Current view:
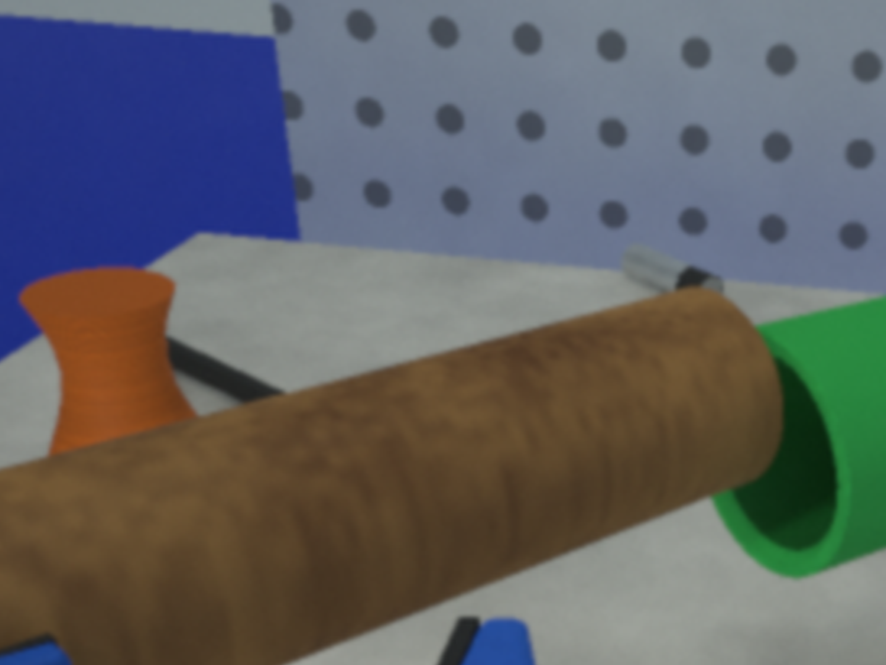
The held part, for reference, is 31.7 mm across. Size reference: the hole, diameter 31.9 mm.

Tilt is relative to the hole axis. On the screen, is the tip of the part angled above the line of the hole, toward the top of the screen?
Yes
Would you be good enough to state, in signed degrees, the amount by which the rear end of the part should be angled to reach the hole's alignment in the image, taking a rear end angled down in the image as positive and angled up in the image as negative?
-3°
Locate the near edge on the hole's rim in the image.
(823, 443)
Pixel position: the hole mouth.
(764, 456)
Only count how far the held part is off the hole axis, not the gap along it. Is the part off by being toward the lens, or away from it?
Away from the lens, 3.9 mm.
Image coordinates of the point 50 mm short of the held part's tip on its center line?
(435, 479)
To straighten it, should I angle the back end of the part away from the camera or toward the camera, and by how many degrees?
Away from the camera, 6 degrees
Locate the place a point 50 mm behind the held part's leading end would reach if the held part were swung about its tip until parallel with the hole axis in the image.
(411, 463)
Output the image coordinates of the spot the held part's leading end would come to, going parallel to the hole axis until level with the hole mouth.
(730, 383)
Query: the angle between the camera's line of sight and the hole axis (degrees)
56°
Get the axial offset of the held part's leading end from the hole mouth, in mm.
3.7 mm
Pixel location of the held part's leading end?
(711, 387)
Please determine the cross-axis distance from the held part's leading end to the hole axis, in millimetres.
13.1 mm
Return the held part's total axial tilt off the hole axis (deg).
7°
